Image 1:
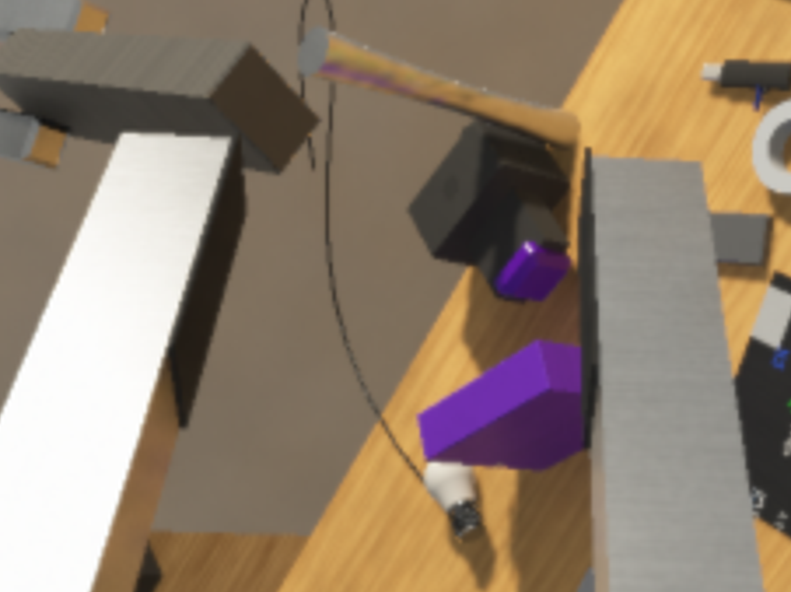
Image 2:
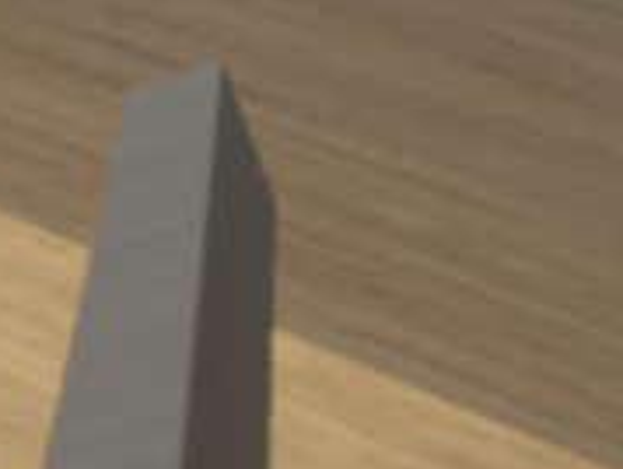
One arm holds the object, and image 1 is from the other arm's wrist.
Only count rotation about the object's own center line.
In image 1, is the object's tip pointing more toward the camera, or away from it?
Toward

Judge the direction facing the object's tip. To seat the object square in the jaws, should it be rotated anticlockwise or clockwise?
Anticlockwise

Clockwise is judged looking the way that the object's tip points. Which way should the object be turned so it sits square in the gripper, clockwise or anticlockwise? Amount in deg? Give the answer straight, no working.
Clockwise, 22°

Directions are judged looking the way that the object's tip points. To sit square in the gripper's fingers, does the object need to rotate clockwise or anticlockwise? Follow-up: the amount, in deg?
Clockwise, 22°

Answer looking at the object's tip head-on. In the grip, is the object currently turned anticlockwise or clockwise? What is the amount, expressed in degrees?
Clockwise, 22°
